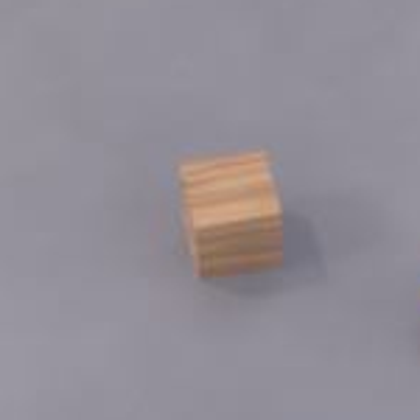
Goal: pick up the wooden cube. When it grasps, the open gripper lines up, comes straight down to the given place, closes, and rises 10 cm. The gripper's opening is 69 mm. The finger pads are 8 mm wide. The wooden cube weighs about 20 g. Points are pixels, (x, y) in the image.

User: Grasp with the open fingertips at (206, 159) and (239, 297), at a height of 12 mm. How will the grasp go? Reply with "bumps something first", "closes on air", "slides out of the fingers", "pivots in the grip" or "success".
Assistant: success
